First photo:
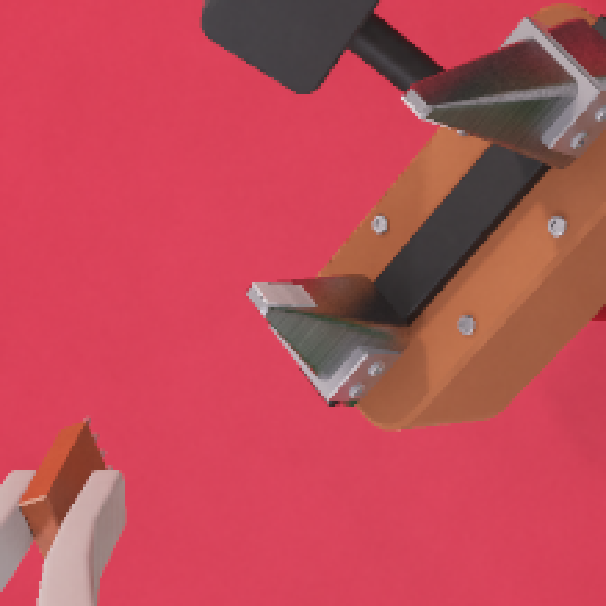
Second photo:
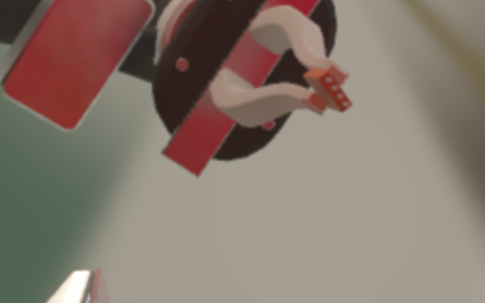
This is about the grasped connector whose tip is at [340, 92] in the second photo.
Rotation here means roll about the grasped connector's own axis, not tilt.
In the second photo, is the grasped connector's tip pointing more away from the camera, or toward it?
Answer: Toward
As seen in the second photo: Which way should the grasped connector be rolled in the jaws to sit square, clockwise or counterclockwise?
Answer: Counterclockwise
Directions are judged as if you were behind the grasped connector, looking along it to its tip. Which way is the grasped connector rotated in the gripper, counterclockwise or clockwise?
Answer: Counterclockwise
